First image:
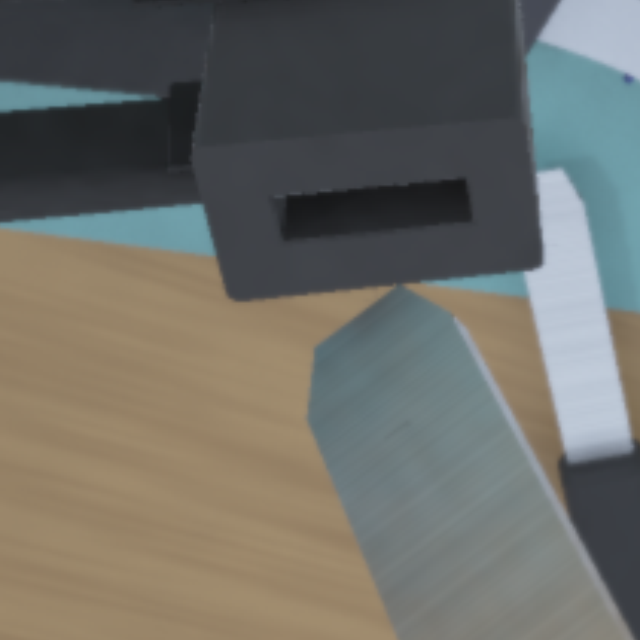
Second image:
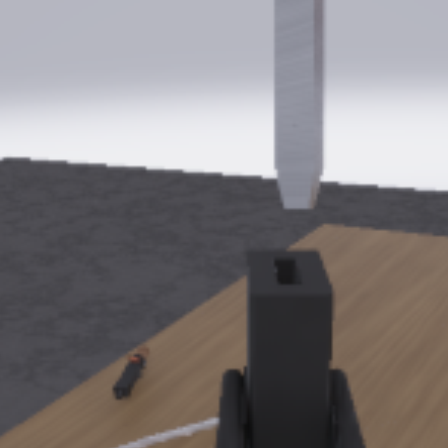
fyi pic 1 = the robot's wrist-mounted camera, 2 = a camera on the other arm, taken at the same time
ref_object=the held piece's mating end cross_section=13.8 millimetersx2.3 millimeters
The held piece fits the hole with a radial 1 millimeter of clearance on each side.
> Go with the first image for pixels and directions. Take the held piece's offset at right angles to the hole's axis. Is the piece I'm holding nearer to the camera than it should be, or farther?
It's farther than it should be.

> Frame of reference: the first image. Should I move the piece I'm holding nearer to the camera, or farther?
I should move it nearer.

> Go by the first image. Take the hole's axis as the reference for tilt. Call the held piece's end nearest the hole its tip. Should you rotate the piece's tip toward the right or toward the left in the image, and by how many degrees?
Toward the right, 15°

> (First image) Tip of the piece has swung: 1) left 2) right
1

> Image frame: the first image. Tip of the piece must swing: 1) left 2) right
2

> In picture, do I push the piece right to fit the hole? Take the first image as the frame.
Yes

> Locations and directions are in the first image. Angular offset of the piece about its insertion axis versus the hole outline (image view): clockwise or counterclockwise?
counterclockwise

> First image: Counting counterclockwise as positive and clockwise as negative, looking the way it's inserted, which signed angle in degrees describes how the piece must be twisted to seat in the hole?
-28°

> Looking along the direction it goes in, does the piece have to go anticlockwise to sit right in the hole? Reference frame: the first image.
No
